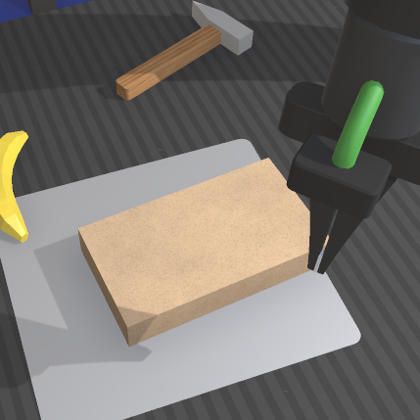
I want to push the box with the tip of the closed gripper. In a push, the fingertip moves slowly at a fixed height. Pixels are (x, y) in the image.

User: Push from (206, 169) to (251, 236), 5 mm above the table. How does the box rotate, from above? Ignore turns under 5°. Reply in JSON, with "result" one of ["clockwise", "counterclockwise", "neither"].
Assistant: {"result": "clockwise"}

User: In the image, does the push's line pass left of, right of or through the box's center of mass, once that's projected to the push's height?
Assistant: Right of it

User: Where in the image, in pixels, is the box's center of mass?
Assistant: (203, 246)

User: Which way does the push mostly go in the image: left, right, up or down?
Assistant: down
